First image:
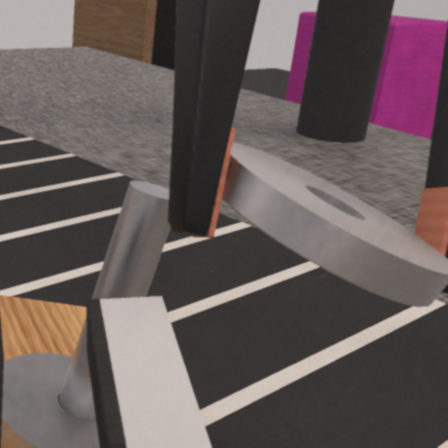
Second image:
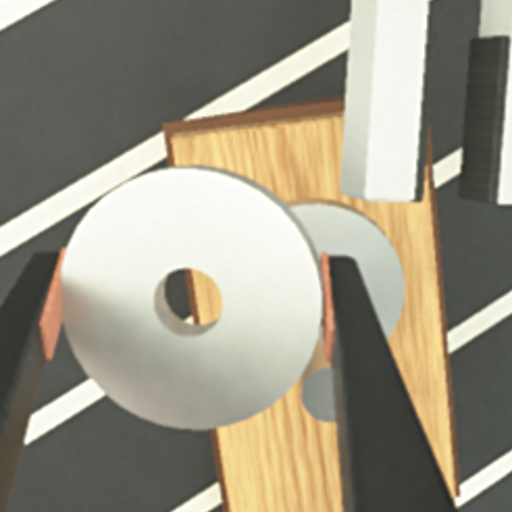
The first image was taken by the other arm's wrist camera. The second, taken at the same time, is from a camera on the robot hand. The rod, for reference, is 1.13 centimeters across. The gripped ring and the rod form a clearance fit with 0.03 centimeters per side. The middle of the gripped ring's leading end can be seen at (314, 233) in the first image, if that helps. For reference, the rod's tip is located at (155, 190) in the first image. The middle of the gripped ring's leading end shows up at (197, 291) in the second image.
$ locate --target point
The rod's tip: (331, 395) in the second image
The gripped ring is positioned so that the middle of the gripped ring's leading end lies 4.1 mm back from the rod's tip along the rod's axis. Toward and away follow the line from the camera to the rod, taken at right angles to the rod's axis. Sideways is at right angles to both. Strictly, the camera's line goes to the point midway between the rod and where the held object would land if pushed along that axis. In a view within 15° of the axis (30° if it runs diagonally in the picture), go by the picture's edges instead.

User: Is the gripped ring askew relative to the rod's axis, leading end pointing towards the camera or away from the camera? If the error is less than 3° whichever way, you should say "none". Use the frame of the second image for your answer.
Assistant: Away

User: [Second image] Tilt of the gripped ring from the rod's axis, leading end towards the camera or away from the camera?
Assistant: Away

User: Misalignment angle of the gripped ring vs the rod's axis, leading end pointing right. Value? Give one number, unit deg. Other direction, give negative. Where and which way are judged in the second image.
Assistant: 9

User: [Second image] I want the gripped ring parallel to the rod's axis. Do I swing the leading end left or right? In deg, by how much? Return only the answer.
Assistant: Left, 9°

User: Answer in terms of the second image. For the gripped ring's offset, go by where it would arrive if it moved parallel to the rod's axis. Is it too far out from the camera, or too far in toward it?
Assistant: Too far in toward the camera, 23 mm.

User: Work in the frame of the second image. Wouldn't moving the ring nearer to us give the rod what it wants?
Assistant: No
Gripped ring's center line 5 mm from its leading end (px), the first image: (329, 211)
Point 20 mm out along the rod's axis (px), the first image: (186, 99)
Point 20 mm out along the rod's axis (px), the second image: (340, 451)
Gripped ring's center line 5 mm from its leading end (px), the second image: (190, 299)
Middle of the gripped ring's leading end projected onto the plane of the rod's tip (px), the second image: (198, 283)
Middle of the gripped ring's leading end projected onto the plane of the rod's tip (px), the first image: (305, 253)
